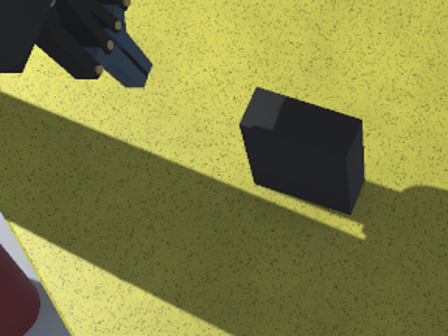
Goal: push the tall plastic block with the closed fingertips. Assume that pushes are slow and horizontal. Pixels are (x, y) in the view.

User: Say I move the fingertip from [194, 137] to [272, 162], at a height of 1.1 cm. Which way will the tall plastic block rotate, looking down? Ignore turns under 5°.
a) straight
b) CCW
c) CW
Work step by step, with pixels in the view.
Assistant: In the view, it goes mostly right.
The center of mass is at [305, 153]. Projected to the push's height, it's at [308, 174].
The push's line passes through the center of mass.
Pushing right, through the center of mass, slides it with almost no turn.
Answer: a
